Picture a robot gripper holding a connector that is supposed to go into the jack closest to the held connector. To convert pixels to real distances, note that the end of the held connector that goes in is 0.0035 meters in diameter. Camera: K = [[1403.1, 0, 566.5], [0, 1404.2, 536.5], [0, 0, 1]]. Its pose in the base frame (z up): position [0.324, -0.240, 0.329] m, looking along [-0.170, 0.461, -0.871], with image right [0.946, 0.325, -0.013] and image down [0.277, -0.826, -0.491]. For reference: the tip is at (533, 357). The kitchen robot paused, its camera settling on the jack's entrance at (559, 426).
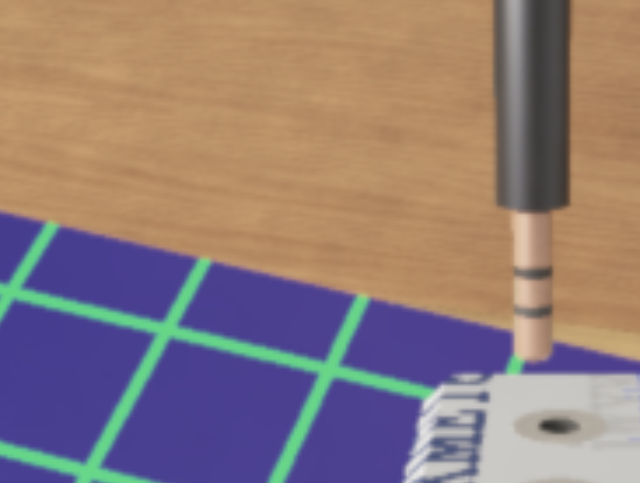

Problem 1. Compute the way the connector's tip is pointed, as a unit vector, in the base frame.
[0.18, -0.57, -0.80]
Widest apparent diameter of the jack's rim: 44 px
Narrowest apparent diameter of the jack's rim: 16 px
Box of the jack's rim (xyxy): [537, 418, 581, 434]
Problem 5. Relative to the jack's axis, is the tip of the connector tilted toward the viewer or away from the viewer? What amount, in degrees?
2° toward
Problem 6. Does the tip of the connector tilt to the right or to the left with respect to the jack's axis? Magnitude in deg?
0°
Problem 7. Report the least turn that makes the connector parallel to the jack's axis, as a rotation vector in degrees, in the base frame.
[2, 0, 0]
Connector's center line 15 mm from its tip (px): (532, 192)
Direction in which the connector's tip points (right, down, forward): [-0.01, 0.91, 0.41]
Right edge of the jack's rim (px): (581, 426)
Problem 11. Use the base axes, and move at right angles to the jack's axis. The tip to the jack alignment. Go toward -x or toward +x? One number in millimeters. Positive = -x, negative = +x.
-3.5
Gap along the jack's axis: 5.1 mm
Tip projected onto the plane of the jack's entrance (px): (534, 409)
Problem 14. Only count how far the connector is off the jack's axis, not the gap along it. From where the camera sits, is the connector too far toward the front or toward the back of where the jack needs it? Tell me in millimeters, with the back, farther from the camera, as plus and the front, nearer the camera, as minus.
+4.4 mm
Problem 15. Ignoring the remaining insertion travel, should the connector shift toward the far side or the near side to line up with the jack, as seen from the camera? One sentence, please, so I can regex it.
It should shift toward the near side.
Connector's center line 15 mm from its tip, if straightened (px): (531, 193)
